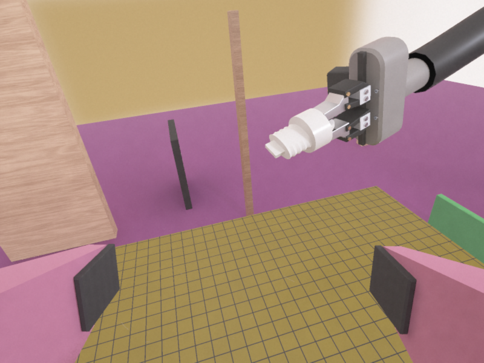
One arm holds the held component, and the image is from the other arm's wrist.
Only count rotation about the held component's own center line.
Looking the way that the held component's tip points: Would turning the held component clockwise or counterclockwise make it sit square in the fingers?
Clockwise
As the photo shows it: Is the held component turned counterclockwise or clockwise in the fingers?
Clockwise
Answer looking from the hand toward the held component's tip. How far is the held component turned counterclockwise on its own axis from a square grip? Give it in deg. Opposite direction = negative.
+22
